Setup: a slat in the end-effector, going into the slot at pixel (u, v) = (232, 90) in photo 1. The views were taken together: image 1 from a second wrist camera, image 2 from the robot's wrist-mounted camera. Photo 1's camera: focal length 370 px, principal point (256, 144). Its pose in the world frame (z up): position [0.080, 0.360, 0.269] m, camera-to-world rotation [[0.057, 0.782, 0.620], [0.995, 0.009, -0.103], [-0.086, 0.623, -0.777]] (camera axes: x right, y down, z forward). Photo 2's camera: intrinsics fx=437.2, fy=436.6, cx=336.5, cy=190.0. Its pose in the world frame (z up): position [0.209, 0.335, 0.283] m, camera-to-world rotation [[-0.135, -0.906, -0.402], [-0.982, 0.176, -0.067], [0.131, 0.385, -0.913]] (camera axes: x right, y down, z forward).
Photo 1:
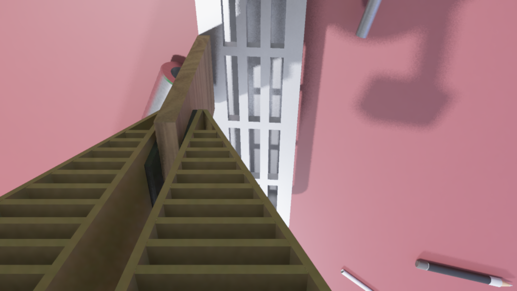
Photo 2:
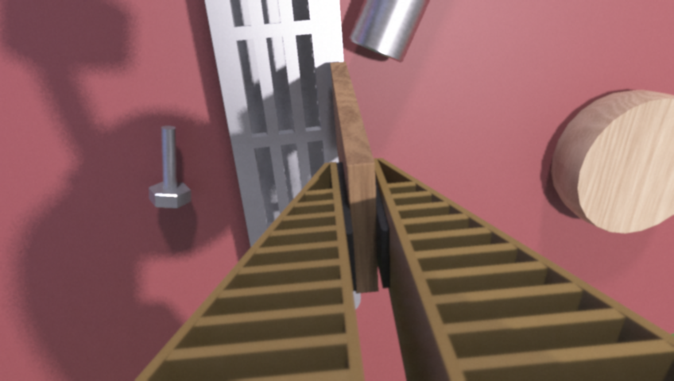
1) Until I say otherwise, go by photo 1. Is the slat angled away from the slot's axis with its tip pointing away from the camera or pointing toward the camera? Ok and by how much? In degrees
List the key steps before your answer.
If it were straight, the slat would be seen about 30° from end-on
It's seen about 22° from end-on
Its rear end leans 30 - 22 = 8° toward the camera, so its tip points away from the camera
So: Away, 8 degrees
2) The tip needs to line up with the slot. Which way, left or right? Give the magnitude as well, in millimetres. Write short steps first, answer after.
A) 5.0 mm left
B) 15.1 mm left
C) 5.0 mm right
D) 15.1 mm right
Tip at (206, 73), slot at (232, 90)
Gap along the axis ≈ 2.8 mm
Pushed straight in, it lands at (207, 71)
Its miss has a component of 29.4 px left
Scale that way ≈ 1.95 px/mm
Offset = 29.4 / 1.95 = 15.1 mm
So: D
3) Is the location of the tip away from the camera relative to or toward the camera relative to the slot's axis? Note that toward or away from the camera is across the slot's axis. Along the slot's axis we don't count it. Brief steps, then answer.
Tip at (206, 73), slot at (232, 90)
Gap along the axis ≈ 2.8 mm
Pushed straight in, it lands at (207, 71)
Its miss has a component of 9.9 px toward the camera
Scale that way ≈ 1.67 px/mm
Offset = 9.9 / 1.67 = 5.9 mm
So: Toward
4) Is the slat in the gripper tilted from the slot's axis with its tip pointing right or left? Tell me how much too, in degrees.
Left, 2 degrees
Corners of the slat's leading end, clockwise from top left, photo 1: (197, 35), (210, 35), (215, 108), (203, 108)
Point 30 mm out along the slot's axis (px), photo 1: (223, 123)
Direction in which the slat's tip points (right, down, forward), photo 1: [0.00, -0.52, 0.85]
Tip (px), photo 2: (341, 108)
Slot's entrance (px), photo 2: (308, 84)
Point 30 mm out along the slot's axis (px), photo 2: (315, 98)
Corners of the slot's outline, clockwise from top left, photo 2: (295, 34), (312, 33), (321, 129), (306, 131)
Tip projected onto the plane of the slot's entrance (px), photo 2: (340, 106)
